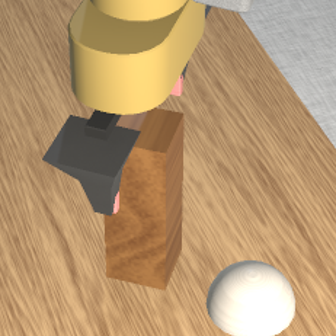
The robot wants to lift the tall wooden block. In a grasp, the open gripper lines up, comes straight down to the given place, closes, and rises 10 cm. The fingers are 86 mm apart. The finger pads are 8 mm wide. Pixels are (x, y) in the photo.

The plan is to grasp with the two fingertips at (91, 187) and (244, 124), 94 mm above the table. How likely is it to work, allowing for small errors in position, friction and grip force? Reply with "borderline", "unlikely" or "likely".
unlikely
